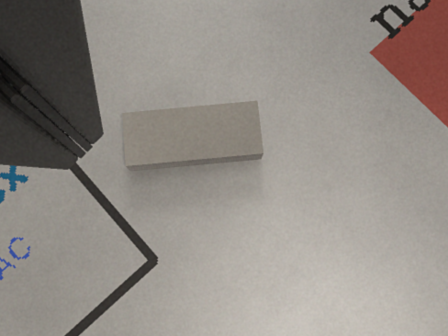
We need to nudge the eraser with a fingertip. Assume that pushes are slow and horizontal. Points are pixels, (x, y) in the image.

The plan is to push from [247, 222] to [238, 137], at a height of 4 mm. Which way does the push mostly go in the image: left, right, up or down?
up

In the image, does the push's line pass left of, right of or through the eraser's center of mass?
Right of it

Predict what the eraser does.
It slides, and turns counterclockwise by about 25° (seen from above).
